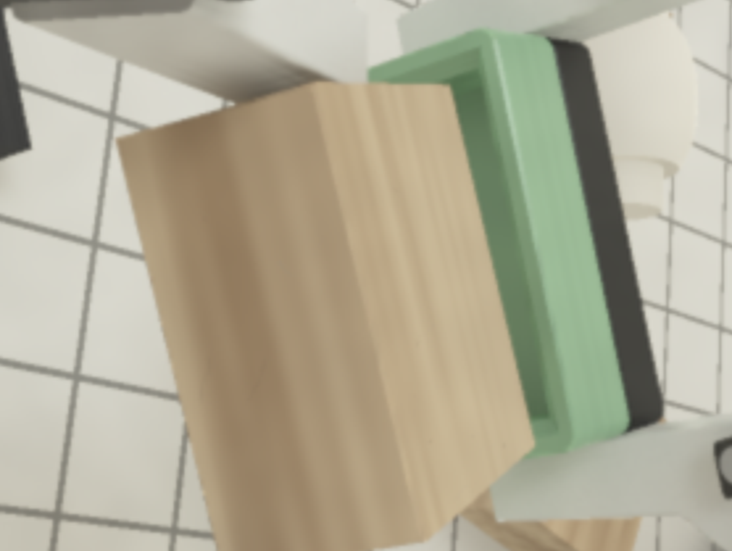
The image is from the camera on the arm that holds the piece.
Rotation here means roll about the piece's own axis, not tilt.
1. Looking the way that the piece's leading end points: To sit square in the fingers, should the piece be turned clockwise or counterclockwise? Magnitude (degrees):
clockwise, 11°
